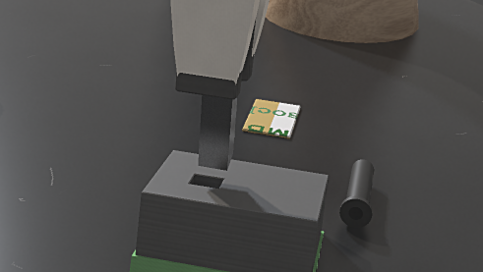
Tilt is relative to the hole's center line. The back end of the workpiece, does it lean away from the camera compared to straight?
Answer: No
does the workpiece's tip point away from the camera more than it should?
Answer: yes
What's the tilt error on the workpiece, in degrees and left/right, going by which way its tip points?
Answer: 2° right
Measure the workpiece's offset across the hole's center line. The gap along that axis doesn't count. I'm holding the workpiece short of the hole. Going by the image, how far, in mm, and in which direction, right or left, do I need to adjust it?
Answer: 2 mm, left
